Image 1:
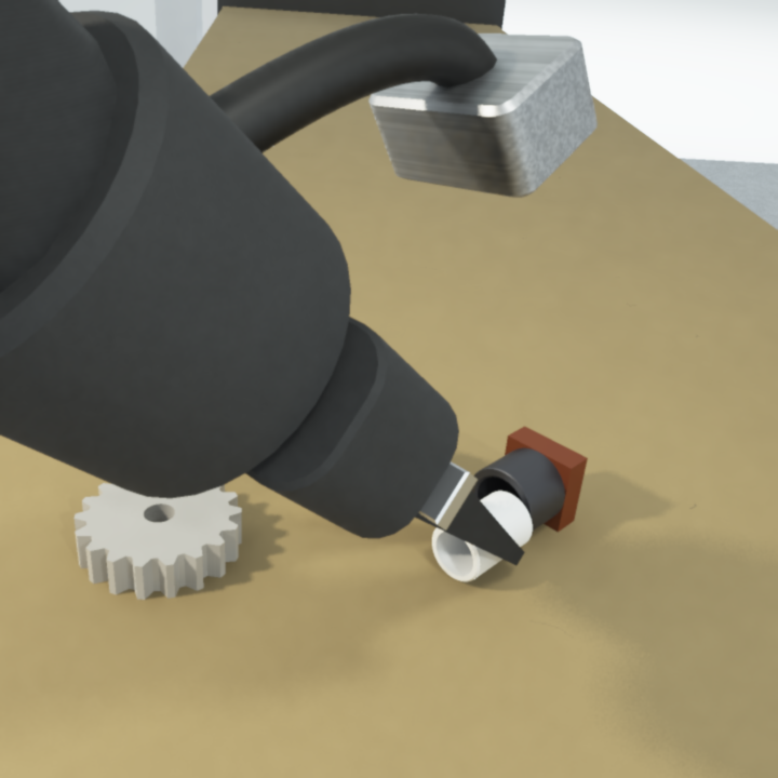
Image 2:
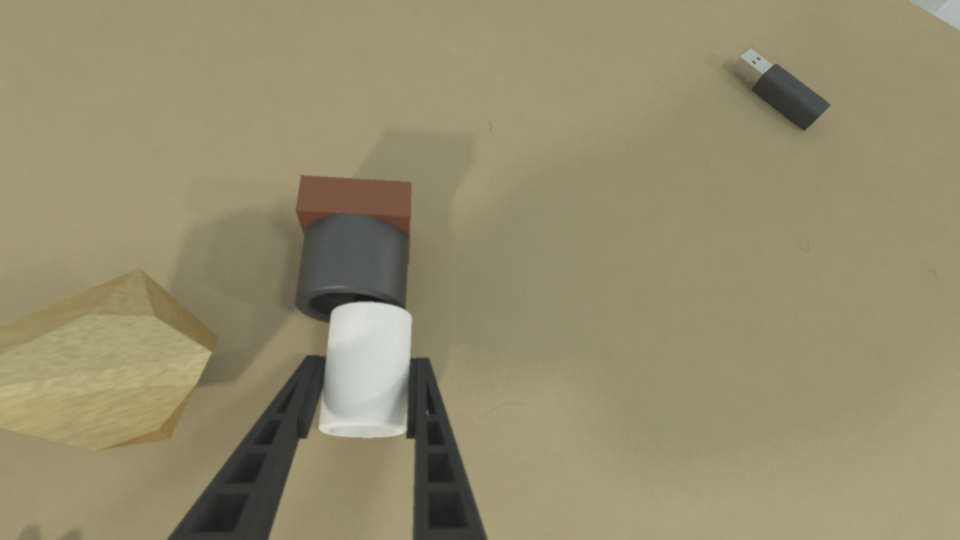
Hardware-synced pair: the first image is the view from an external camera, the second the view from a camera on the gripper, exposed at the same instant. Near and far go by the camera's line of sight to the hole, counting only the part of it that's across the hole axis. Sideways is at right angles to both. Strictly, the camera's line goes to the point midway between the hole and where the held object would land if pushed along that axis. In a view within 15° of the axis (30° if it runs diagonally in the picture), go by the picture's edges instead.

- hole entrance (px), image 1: (499, 504)
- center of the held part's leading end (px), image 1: (507, 518)
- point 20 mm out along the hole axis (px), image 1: (464, 526)
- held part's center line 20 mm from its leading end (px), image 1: (473, 541)
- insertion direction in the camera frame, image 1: [0.69, -0.30, 0.65]
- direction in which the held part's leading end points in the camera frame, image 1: [0.69, -0.30, 0.65]
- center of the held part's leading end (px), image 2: (371, 316)
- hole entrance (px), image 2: (351, 308)
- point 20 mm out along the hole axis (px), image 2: (344, 381)
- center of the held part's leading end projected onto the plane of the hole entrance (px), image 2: (372, 312)
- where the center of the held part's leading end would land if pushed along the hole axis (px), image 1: (509, 517)
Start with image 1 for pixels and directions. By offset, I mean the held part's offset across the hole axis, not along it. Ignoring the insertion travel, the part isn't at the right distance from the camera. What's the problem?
It's too close to the camera.
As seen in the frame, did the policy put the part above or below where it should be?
Below
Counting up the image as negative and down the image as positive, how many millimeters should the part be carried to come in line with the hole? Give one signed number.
-5.9 mm
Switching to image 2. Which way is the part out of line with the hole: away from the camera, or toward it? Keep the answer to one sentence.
It is out of line away from the camera.
